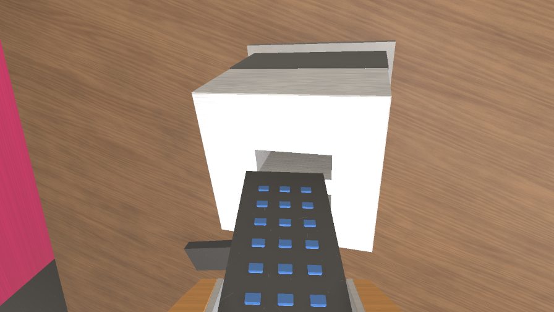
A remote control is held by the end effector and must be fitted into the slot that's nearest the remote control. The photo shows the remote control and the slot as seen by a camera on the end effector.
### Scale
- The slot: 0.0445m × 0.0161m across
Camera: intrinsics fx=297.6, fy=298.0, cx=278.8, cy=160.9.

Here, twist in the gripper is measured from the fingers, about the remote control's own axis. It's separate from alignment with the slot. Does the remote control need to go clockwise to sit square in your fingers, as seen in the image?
No
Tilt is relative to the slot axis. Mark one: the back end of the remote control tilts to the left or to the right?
right
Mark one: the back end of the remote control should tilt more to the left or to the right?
left
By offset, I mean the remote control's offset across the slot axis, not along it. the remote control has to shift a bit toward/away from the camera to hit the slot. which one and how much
toward, 5.6 mm
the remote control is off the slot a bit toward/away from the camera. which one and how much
away, 5.6 mm
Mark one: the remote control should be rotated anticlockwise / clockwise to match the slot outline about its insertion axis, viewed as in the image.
anticlockwise
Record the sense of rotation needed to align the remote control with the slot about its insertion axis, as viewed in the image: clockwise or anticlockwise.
anticlockwise
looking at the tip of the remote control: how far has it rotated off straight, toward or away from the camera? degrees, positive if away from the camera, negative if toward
+5.7°
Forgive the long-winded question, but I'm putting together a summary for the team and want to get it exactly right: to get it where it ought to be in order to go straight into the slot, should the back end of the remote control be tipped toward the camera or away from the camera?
Away
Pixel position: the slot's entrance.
[292, 164]
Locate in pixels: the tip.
[284, 181]
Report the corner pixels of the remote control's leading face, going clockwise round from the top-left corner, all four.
[248, 171], [321, 173], [319, 190], [248, 188]
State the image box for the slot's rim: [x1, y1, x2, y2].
[254, 149, 332, 180]
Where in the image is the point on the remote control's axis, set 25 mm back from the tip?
[284, 210]
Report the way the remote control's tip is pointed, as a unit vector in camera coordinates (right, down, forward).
[0.01, -0.51, 0.86]
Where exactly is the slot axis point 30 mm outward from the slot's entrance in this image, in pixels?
[278, 196]
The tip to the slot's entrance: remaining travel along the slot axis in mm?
10.2 mm
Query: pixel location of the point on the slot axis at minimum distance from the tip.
[288, 174]
